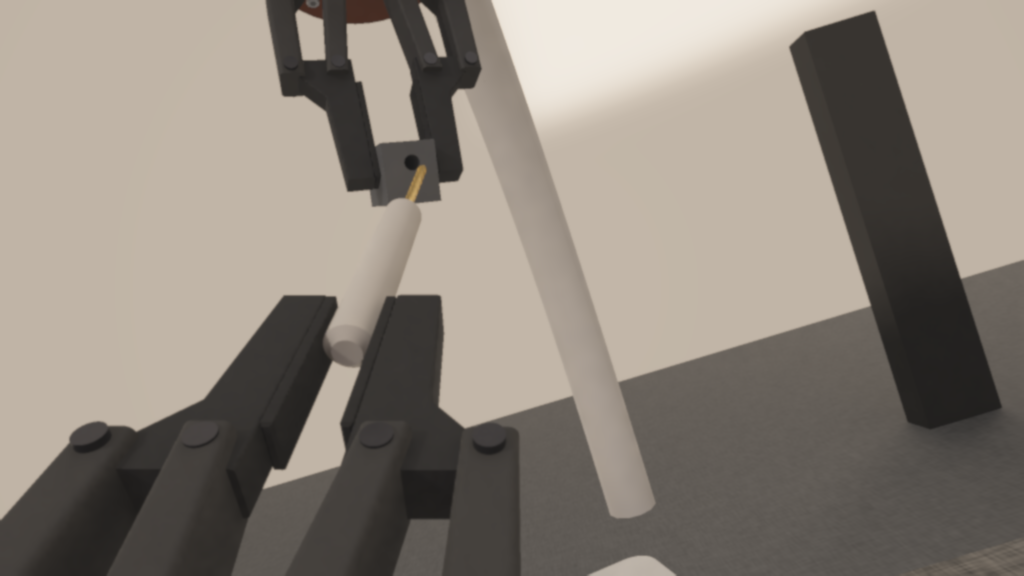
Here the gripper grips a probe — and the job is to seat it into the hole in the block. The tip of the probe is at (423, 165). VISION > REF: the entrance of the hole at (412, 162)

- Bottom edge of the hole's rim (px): (412, 170)
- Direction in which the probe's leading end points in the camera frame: [0.01, -0.51, 0.86]
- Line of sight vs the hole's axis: 12.3°
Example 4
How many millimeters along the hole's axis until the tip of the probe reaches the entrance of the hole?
Can't tell exactly from nearly end-on: probably 0 to 14 mm. A look from the side would help.
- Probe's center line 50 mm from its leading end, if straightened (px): (468, 151)
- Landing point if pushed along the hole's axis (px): (422, 165)
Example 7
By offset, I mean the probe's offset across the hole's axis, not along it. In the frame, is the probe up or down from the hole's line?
It's down from the line in the frame.
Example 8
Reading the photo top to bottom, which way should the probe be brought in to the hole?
Toward the top
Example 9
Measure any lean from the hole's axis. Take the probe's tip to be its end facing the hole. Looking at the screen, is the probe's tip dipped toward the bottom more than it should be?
No
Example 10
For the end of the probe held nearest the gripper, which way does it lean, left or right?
left
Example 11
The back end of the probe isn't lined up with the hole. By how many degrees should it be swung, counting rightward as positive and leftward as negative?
+19.7°
